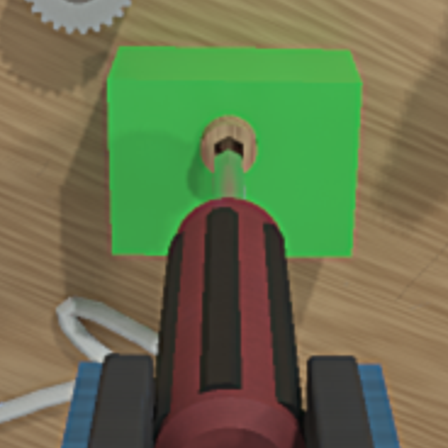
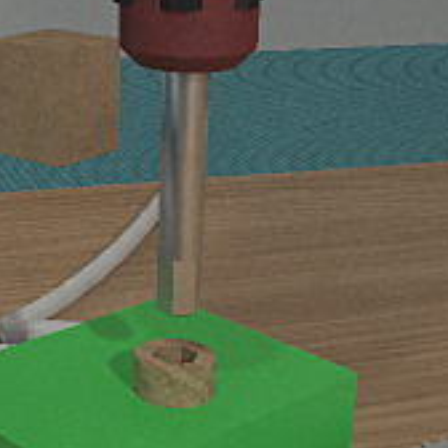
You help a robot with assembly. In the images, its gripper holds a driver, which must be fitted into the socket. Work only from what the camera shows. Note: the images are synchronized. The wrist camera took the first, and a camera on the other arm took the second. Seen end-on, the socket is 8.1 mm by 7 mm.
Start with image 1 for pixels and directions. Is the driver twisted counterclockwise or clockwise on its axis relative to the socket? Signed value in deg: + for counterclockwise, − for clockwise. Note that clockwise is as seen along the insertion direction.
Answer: 0
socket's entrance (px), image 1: (228,151)
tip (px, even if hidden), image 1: (228,163)
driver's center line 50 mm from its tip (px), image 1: (228,258)
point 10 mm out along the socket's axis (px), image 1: (228,166)
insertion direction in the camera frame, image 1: [-0.07, -0.34, 0.94]
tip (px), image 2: (177,309)
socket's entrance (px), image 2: (175,354)
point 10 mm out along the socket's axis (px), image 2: (177,300)
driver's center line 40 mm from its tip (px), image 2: (186,76)
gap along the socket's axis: 8.4 mm
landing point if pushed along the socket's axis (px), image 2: (176,355)
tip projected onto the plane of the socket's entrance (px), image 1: (228,150)
